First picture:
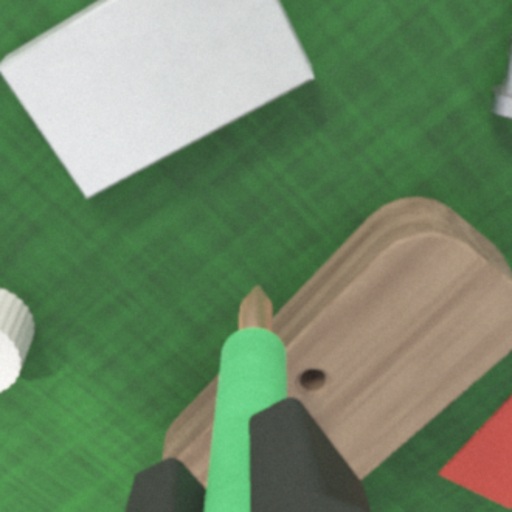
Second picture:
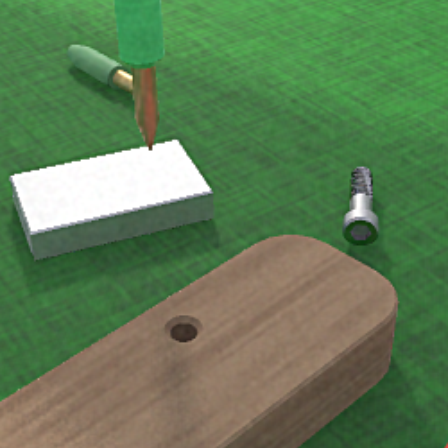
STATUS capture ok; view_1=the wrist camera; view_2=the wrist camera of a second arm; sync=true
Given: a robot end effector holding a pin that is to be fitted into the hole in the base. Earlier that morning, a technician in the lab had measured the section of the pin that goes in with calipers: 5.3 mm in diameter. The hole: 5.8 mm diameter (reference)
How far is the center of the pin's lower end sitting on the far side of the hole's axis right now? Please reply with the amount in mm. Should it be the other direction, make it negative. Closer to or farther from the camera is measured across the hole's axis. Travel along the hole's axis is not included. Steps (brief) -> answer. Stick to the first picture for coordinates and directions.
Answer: The first picture: leading end at [257, 287], hole at [313, 382]
The second picture: leading end at [150, 150], hole at [183, 328]
Let g be the gap along the axis, d the offset away from the first picture's camera, and s the offset to the right in the first picture
s ≈ -9.3 mm
In the first picture it looks -17.4 mm out along the axis: 0.58 g + 0.81 d + 0.03 s = -17.4
In the second picture it looks 40.4 mm out along the axis: 0.73 g - 0.68 d - 0.07 s = 40.4
Solving: g = 20.9 mm, d = -36.1 mm
=> -36.1
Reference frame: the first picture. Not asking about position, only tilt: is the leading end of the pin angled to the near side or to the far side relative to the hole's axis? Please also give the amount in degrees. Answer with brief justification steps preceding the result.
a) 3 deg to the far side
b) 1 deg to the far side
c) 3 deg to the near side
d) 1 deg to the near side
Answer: If it were straight, the pin would be seen about 29° from end-on
It's seen about 26° from end-on
Its rear end leans 29 - 26 = 3° to the near side, so its leading end points to the far side
=> a
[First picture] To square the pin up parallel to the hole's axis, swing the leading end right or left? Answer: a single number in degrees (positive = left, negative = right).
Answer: +2
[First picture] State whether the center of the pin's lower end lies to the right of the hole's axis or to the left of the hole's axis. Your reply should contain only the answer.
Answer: left
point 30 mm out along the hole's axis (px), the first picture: [323, 476]
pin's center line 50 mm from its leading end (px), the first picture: [248, 467]
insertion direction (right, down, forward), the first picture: [0.00, -0.56, 0.83]
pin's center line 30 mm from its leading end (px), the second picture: [139, 24]
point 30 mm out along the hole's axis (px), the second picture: [178, 210]
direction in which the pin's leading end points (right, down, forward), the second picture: [0.08, 0.84, 0.53]
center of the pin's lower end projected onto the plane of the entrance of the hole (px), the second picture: [155, 224]
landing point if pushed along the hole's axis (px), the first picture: [256, 234]
